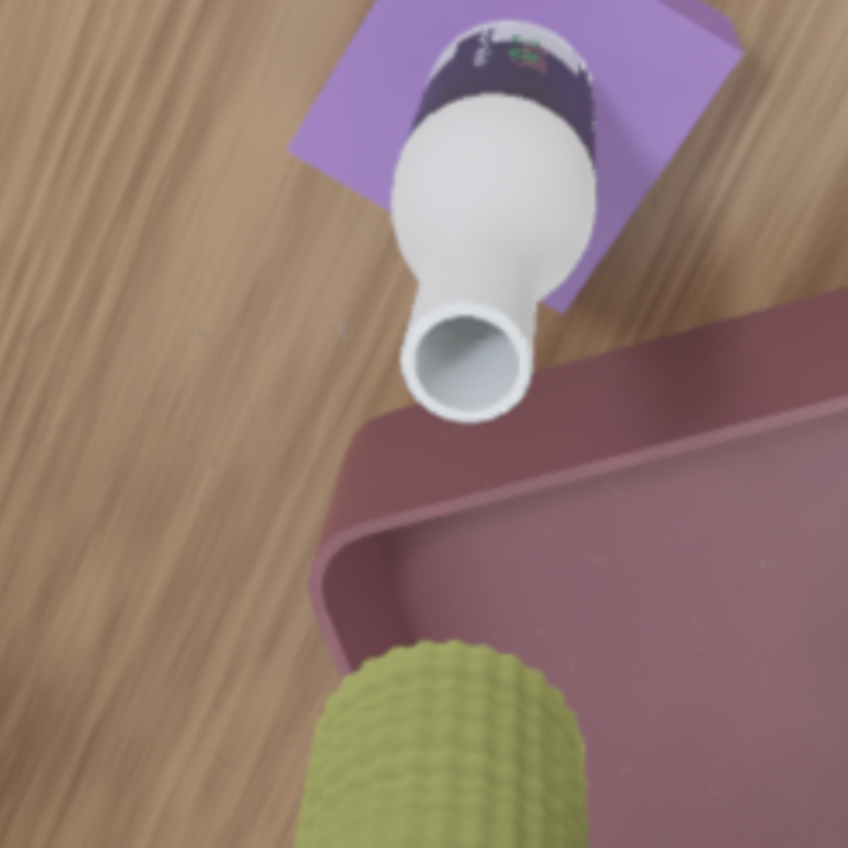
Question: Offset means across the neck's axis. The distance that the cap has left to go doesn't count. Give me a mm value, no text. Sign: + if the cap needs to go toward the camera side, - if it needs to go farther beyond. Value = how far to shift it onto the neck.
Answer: -3.0

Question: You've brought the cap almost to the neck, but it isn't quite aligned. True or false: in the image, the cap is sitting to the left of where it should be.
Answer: False
